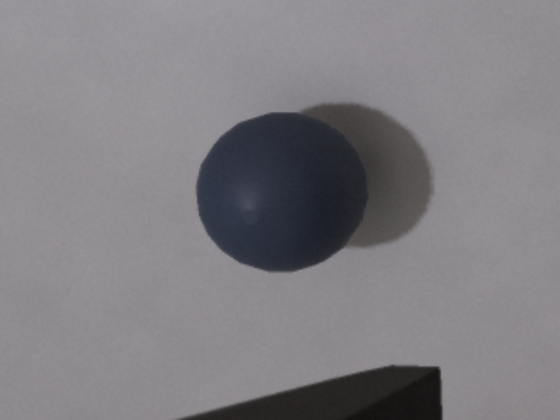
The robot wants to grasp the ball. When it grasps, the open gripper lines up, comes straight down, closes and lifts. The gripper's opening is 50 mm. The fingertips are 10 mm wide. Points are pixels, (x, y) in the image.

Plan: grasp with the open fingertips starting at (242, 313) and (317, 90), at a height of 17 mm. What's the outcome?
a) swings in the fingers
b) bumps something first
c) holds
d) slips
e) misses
c
